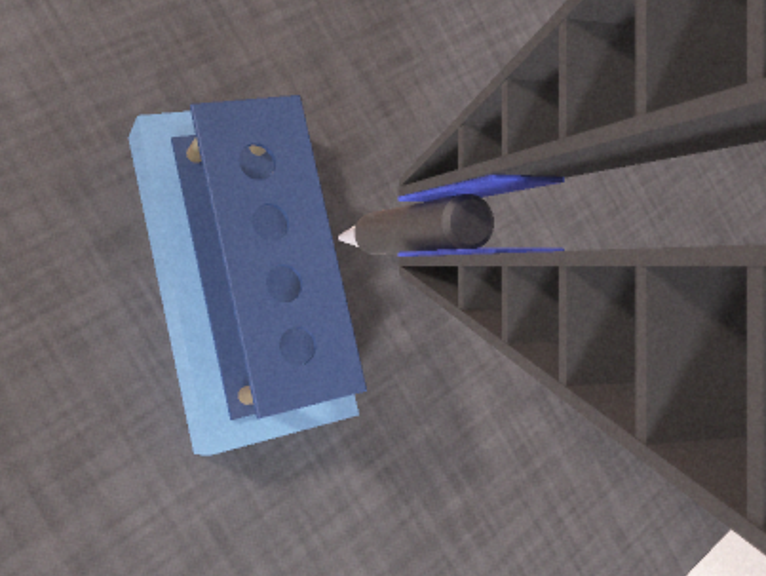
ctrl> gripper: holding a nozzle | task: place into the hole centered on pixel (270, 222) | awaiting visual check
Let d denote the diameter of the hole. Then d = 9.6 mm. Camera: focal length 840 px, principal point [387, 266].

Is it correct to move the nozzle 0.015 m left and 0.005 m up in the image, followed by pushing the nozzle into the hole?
Not yet. Swing the nozzle's rear end 5° right and 10° up in the image, pivoting on its leading end. Then make that move, and guide it straight in.
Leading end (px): [341, 237]
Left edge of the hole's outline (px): [252, 220]
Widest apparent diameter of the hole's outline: 38 px
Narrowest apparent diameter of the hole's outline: 35 px
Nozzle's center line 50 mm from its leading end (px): [409, 229]
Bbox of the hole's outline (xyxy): [252, 203, 289, 240]
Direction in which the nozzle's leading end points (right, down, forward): [-0.31, 0.00, 0.95]
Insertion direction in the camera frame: [-0.41, 0.18, 0.90]
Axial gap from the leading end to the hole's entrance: 0.010 m
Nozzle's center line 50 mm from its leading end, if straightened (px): [432, 184]
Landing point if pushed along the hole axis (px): [327, 245]
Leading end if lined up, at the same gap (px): [282, 213]
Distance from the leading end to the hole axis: 0.016 m
